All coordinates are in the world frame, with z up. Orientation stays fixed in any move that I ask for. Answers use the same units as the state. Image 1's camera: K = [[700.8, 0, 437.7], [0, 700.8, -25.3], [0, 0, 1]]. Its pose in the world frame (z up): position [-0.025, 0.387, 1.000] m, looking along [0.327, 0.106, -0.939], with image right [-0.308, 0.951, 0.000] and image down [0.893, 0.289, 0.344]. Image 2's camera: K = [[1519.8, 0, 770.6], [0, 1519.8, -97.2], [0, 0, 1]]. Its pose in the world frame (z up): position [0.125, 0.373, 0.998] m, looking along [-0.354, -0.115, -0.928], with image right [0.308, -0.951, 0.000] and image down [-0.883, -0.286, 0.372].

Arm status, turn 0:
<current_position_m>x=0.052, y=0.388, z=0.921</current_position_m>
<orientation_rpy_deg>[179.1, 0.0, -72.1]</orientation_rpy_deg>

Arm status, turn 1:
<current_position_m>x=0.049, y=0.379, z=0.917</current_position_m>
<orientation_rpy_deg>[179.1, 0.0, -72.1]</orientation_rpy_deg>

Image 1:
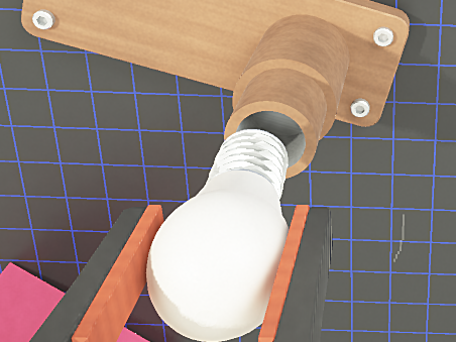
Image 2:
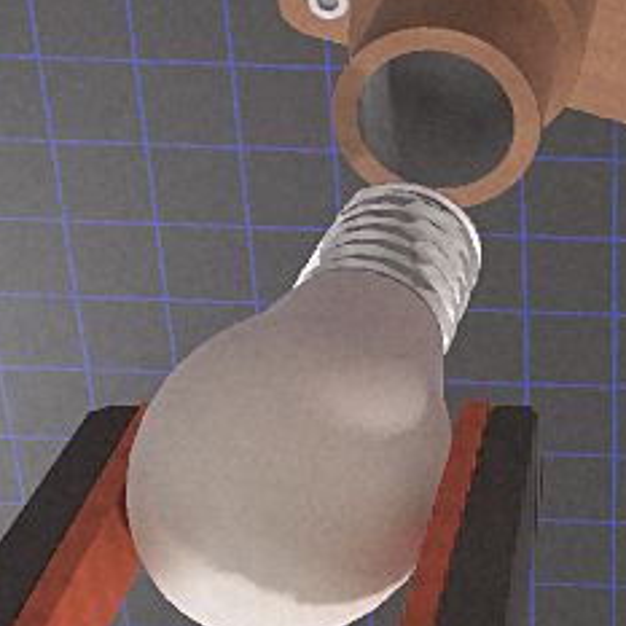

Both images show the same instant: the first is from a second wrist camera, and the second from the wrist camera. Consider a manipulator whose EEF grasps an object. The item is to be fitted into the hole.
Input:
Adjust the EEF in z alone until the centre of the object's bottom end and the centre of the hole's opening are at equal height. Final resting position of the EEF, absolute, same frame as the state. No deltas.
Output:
x=0.049, y=0.379, z=0.906
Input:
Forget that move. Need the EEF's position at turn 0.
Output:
x=0.052, y=0.388, z=0.921
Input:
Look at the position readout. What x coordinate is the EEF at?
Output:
0.049
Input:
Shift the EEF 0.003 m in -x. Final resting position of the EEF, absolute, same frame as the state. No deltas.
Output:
x=0.046, y=0.379, z=0.917
